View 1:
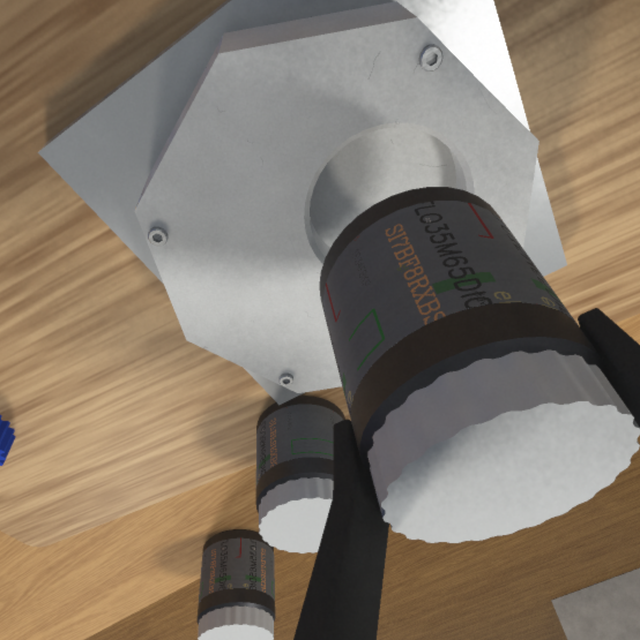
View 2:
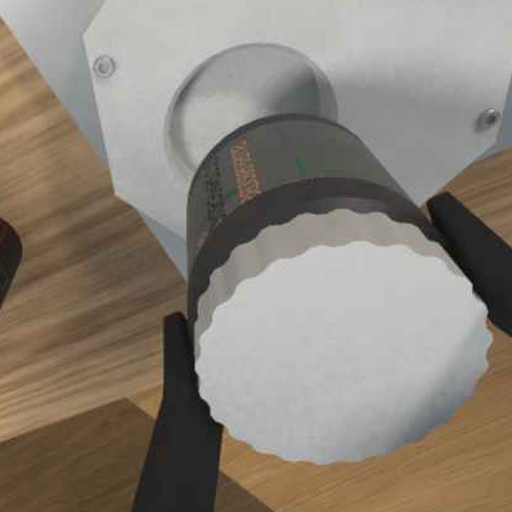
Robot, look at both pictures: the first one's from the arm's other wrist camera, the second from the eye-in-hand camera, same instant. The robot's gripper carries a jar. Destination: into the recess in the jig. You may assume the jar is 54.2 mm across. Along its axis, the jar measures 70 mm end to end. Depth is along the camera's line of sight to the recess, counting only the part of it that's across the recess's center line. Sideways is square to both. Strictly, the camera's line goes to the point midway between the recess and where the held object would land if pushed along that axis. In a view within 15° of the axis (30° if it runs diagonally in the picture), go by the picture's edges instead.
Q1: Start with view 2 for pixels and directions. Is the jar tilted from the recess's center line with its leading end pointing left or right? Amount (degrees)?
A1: right, 1°
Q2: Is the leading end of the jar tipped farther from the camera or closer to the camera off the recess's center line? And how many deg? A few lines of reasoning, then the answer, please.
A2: If it were straight, the jar would be seen about 33° from end-on
It's seen about 26° from end-on
Its rear end leans 33 - 26 = 7° closer to the camera, so its leading end points farther from the camera
Answer: farther, 7°
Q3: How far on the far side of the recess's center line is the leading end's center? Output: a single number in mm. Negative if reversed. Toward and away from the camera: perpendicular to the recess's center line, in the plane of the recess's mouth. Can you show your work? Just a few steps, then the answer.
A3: View 2: leading end at (281, 205), recess at (249, 133)
View 1: leading end at (411, 272), recess at (389, 214)
Let g be the gap along the axis, d the offset away from view 2's camera, and s the offset to the right in view 2
s ≈ 0.4 mm
In view 2 it looks 22.3 mm out along the axis: 0.43 g + 0.9 d = 22.3
In view 1 it looks 17.4 mm out along the axis: 0.46 g - 0.89 d + 0.01 s = 17.4
Solving: g = 44.6 mm, d = 3.5 mm
Answer: +3.5
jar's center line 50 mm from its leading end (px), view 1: (472, 406)
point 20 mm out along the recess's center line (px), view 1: (400, 241)
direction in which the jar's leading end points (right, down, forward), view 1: [-0.16, -0.74, 0.65]
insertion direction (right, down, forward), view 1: [-0.08, -0.68, 0.73]
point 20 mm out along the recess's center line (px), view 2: (260, 158)
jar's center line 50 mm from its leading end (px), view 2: (316, 303)
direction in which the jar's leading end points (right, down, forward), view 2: [0.06, -0.52, 0.85]
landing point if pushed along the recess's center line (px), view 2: (254, 142)
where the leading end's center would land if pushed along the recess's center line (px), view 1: (384, 205)
